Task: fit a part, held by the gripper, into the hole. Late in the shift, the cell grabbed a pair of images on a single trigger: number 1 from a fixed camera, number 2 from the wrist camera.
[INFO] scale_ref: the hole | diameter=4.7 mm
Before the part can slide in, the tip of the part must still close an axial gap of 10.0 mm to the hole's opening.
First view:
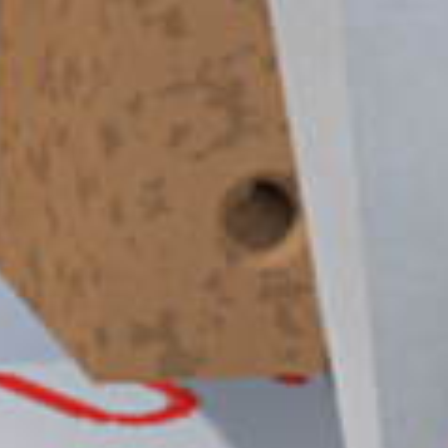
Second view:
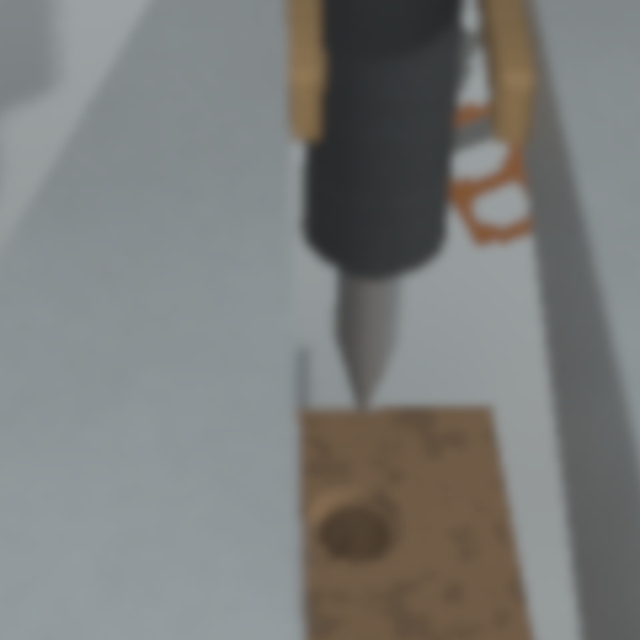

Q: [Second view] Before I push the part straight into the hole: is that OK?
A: Yes. It's lined up and straight, so push it straight in.
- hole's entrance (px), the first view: [263, 220]
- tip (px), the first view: [316, 269]
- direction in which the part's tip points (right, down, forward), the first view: [-0.17, -0.28, 0.94]
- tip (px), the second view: [362, 409]
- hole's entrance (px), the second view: [355, 524]
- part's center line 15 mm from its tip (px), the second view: [374, 222]
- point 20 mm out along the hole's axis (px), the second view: [369, 285]
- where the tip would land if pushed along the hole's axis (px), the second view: [355, 524]
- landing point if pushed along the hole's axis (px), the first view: [263, 219]
